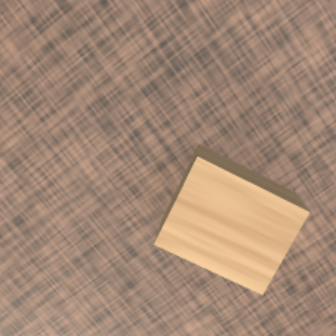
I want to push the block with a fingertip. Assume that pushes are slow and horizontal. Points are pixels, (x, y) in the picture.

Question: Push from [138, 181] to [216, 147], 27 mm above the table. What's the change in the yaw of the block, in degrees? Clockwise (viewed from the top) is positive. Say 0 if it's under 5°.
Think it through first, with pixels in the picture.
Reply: In the picture, it goes mostly right.
The center of mass is at [229, 216]. Projected to the push's height, it's at [230, 223].
The push's line passes above the center of mass.
Pushing right, above the center of mass, turns it clockwise.
Answer: 28
